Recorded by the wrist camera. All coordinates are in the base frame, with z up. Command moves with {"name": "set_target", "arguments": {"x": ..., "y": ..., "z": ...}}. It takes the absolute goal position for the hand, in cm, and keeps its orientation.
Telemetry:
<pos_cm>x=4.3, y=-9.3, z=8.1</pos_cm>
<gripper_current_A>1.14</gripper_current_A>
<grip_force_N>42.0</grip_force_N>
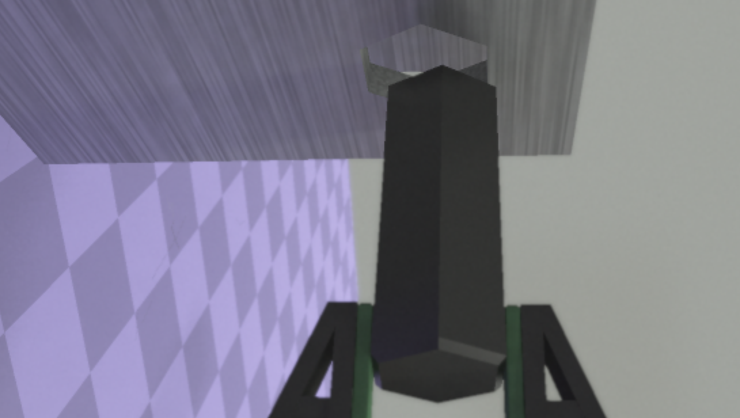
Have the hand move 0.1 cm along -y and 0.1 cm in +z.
{"name": "set_target", "arguments": {"x": 4.3, "y": -9.4, "z": 8.2}}
